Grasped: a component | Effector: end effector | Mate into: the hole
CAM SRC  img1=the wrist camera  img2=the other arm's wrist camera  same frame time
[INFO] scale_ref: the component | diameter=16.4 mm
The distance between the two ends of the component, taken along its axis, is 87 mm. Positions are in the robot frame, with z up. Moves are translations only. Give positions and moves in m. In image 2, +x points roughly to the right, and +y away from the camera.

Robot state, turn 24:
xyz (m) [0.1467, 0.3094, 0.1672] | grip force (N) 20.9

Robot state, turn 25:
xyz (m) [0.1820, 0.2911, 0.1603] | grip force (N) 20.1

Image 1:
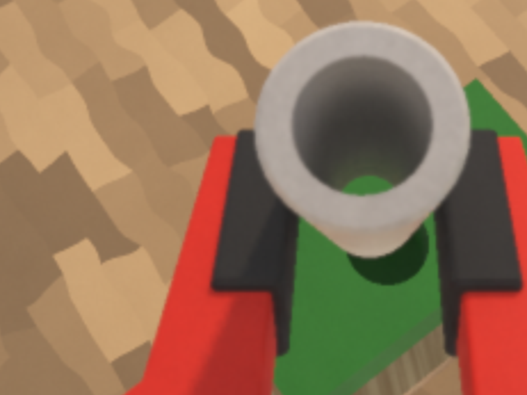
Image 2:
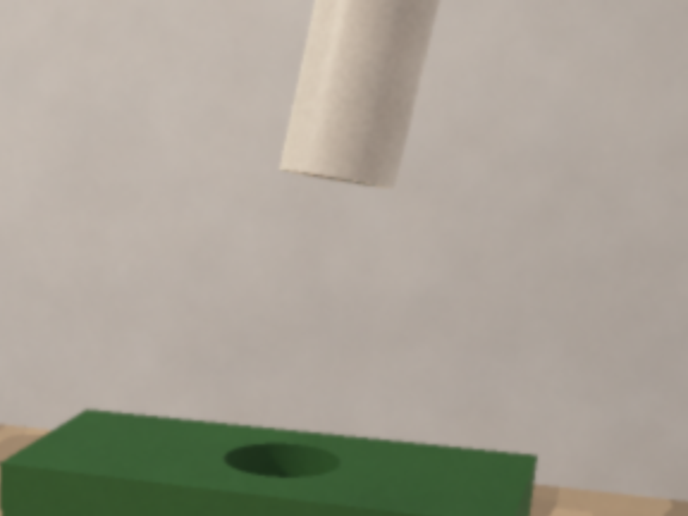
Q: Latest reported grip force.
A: 20.1 N

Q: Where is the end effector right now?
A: [0.1820, 0.2911, 0.1603]

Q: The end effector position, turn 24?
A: [0.1467, 0.3094, 0.1672]
